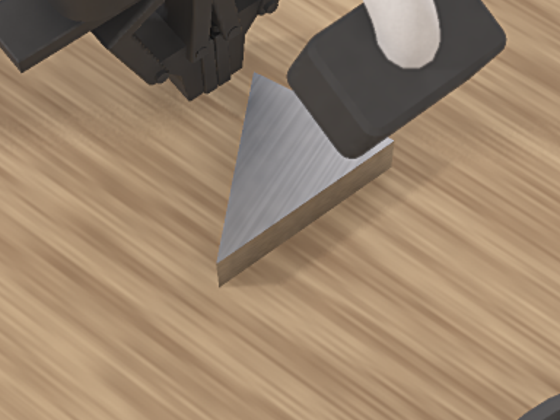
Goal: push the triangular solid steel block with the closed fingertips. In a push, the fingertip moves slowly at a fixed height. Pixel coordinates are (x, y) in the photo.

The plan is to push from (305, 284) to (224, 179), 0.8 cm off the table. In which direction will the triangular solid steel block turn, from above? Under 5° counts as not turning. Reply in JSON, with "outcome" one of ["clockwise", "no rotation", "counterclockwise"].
{"outcome": "clockwise"}
